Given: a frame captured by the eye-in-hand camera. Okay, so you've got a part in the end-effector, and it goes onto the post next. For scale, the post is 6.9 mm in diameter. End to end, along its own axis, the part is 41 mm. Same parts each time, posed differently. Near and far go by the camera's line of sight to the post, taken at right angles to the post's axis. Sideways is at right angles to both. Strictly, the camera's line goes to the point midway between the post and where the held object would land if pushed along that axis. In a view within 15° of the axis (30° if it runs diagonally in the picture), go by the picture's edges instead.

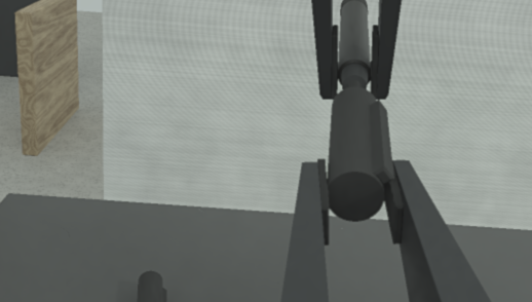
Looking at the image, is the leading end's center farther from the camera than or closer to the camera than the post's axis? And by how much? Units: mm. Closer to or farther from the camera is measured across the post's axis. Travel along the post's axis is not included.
Closer, 0.2 mm

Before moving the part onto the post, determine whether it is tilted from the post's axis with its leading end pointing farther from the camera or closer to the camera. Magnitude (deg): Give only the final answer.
0.0°

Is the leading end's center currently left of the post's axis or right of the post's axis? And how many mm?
0.0 mm

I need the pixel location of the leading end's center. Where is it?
(354, 107)

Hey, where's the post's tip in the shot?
(354, 94)

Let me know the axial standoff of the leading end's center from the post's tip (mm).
8.7 mm

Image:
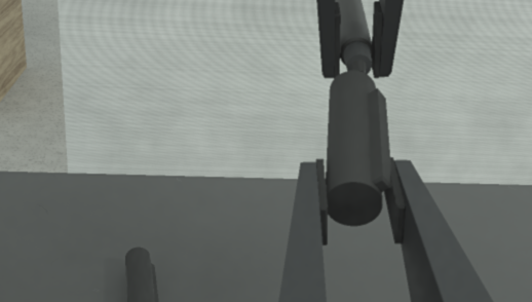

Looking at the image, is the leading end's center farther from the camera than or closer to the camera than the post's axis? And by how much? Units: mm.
Closer, 0.9 mm

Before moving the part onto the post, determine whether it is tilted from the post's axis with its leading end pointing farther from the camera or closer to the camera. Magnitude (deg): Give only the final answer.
Closer, 3.7°

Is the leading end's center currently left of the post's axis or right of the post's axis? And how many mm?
Left, 2.5 mm

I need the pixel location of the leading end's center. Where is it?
(352, 90)

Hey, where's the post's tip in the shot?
(360, 74)

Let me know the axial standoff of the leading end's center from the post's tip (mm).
9.1 mm

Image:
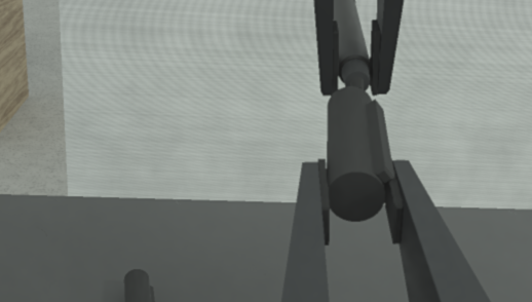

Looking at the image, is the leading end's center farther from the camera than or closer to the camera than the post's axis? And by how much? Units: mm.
Farther, 0.1 mm

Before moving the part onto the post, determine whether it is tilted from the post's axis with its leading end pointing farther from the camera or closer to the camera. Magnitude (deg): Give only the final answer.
Farther, 2.0°

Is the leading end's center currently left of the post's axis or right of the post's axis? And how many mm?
Left, 2.7 mm

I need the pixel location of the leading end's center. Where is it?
(350, 107)

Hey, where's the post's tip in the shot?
(358, 91)

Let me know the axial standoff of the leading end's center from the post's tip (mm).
7.7 mm

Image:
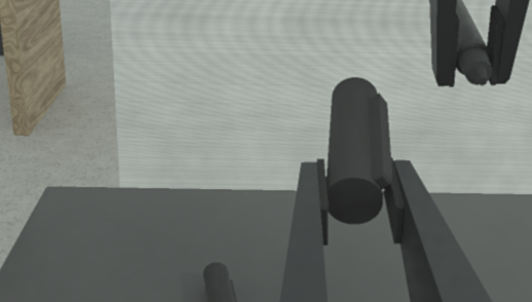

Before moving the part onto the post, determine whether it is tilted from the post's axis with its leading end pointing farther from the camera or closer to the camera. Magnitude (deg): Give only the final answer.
Closer, 1.0°

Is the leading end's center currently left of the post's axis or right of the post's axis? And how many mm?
Left, 28.9 mm

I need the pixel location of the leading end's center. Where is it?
(354, 97)

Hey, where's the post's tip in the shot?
(482, 81)

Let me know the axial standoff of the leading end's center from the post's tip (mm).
3.1 mm

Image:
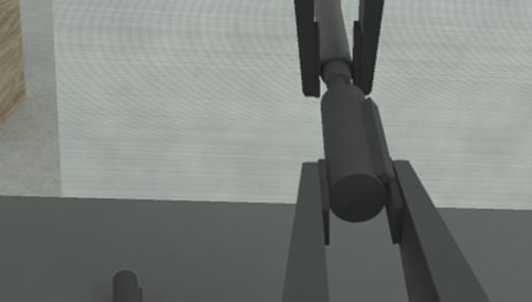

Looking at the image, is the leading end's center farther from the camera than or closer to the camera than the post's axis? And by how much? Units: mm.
Closer, 0.1 mm

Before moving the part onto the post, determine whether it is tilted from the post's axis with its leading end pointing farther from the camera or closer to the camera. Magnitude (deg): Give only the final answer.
0.0°

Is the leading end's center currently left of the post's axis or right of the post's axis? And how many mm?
Right, 0.4 mm

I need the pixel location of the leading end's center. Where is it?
(343, 104)

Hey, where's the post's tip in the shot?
(339, 92)

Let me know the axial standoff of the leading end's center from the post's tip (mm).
7.0 mm

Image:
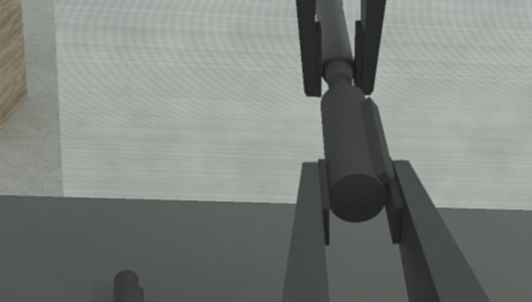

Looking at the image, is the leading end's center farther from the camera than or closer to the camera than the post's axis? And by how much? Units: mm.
0.0 mm

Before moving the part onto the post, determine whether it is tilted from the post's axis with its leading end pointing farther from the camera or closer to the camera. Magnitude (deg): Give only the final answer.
0.0°

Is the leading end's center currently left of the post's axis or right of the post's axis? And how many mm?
0.0 mm

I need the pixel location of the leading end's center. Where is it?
(343, 104)

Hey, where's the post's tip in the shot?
(341, 92)

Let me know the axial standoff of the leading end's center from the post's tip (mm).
6.9 mm

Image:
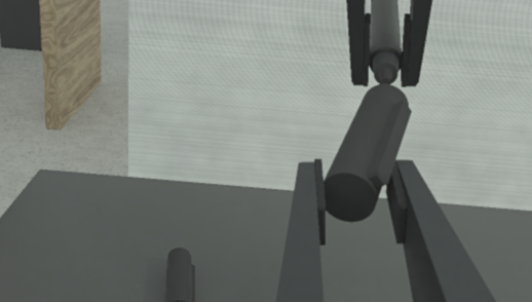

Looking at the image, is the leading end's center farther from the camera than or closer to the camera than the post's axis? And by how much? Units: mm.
Closer, 1.3 mm

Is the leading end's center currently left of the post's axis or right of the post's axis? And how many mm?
Left, 0.2 mm

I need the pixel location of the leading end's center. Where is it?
(385, 104)

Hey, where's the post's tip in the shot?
(385, 81)

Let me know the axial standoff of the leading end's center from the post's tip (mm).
16.4 mm

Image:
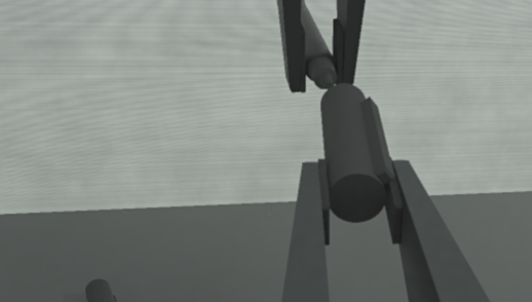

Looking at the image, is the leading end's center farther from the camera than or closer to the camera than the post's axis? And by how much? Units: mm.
Closer, 3.0 mm

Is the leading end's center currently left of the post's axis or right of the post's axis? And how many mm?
Right, 1.3 mm

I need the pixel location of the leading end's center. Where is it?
(343, 104)

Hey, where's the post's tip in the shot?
(328, 85)

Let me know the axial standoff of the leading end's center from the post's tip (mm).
18.8 mm
